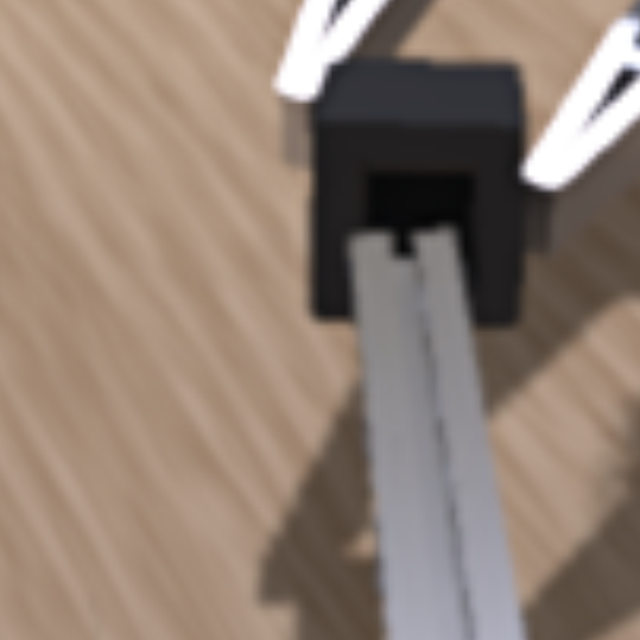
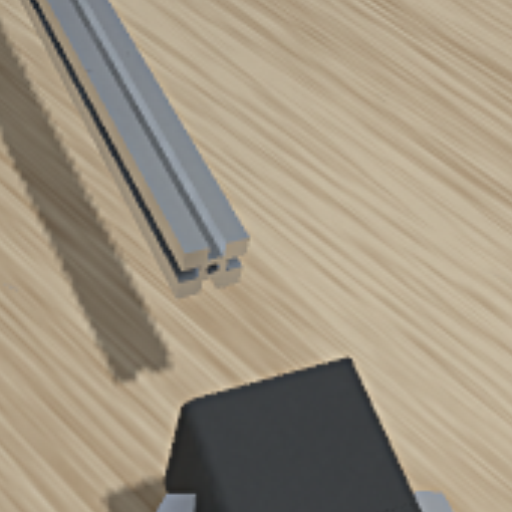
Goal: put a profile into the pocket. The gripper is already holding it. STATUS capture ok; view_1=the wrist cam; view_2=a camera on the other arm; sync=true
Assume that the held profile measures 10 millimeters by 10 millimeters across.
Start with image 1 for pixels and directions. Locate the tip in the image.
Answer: [402, 279]
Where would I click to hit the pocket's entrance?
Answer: [418, 226]
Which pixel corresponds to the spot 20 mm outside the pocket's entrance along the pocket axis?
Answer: [416, 294]
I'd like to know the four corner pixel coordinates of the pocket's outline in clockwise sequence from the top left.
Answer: [363, 172], [474, 176], [471, 278], [362, 275]
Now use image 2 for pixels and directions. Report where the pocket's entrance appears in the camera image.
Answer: [256, 422]
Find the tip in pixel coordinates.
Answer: [213, 268]
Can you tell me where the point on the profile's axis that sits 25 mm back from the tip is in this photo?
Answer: [147, 151]
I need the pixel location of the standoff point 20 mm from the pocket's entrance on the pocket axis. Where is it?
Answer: [208, 300]
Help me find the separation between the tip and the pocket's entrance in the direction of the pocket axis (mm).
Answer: 23.2
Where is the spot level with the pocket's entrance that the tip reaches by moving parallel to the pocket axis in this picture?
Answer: [269, 408]
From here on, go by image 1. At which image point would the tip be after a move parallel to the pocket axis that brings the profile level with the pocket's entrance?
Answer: [405, 200]
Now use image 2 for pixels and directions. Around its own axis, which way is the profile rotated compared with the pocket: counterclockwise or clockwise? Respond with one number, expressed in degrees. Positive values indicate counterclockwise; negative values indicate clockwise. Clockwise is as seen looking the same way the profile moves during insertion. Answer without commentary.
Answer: 3
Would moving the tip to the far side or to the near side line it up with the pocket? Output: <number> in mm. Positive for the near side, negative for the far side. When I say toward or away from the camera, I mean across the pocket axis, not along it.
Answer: -2.3
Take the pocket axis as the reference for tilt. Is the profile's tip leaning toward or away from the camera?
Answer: It's leaning toward the camera.
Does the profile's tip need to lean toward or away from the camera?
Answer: It needs to lean away from the camera.
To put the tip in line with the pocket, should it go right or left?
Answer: left
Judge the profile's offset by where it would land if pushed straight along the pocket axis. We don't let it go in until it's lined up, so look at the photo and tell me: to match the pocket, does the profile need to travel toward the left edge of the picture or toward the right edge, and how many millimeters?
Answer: Toward the left edge, 2.3 mm
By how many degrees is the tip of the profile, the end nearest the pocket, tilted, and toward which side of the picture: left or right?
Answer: 6° to the right
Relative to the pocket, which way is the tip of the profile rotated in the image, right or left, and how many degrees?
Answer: Right, 6 degrees
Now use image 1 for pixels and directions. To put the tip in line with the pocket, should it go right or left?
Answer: right
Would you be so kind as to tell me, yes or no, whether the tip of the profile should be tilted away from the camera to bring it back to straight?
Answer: Yes
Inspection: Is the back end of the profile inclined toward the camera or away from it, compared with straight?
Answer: The back end is inclined 5° away from the camera.
